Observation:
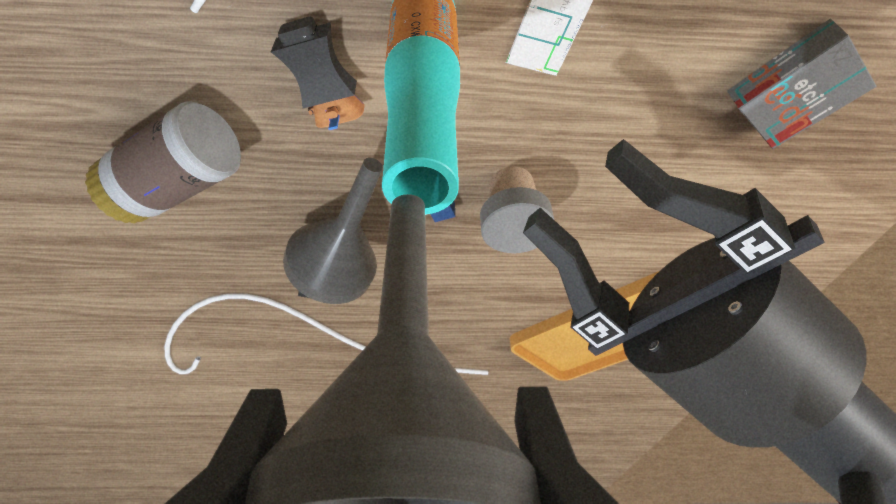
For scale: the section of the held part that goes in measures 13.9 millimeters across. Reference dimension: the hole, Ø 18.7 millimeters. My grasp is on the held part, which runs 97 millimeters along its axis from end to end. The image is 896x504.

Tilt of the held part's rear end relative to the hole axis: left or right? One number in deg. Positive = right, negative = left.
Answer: 0
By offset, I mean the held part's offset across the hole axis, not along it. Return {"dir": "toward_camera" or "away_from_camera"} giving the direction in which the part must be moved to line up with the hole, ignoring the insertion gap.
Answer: {"dir": "toward_camera"}
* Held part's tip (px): [408, 206]
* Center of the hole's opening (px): [420, 188]
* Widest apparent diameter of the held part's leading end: 34 px
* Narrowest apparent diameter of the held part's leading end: 24 px
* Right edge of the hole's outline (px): [448, 189]
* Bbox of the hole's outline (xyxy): [392, 166, 448, 208]
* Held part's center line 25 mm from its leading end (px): [405, 266]
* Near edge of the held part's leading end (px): [408, 194]
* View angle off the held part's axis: 45 degrees
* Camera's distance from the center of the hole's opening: 16.7 cm
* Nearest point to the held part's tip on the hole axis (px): [420, 197]
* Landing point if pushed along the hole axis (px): [408, 197]
